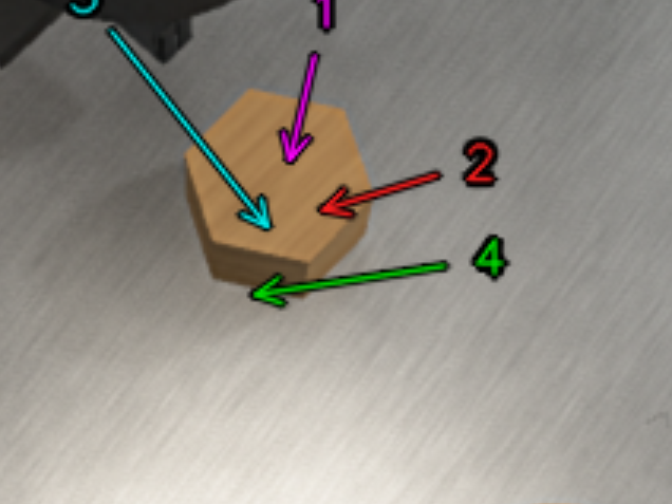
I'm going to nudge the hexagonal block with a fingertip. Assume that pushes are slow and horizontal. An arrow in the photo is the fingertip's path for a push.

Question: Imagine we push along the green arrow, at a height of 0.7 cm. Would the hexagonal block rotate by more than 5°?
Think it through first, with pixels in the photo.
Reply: The push goes from (444, 266) to (255, 294).
In the photo, it goes mostly left.
The center of mass is at (276, 195). Projected to the push's height, it's at (275, 205).
The push's line passes below the center of mass.
Pushing left, below the center of mass, turns it clockwise.
Answer: Yes.
